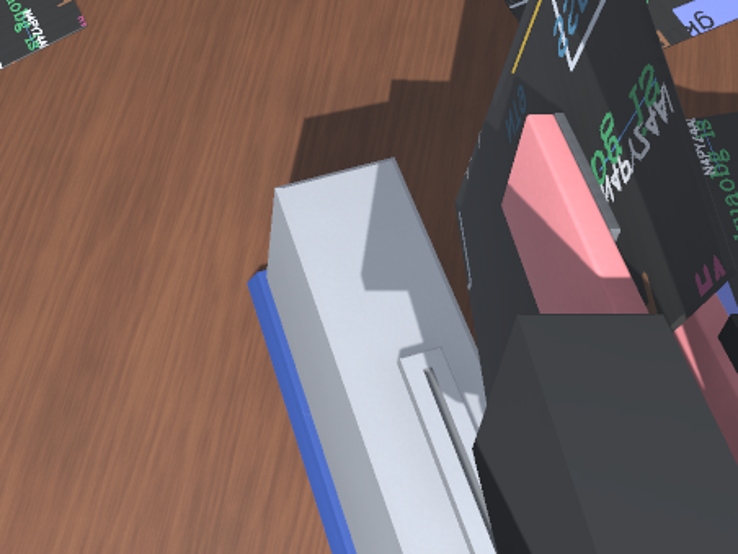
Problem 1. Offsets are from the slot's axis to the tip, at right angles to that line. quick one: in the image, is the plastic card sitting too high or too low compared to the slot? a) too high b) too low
a
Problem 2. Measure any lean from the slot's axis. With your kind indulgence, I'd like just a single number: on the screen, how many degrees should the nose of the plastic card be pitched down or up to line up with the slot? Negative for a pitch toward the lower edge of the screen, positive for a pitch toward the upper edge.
+2°
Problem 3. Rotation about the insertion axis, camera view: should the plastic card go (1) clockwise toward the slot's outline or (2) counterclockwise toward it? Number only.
2
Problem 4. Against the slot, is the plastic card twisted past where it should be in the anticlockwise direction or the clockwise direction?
clockwise
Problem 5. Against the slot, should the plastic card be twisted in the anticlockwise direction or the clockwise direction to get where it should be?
anticlockwise
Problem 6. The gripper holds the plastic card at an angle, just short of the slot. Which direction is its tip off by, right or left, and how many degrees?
Right, 2 degrees
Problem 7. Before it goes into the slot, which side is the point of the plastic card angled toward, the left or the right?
It's angled toward the right.
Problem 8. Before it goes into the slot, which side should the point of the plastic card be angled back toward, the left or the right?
It should be angled back toward the left.
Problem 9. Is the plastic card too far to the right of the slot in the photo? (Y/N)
N
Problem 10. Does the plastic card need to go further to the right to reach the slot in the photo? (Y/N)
Y
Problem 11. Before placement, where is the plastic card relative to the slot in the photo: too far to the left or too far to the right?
It's too far to the left.
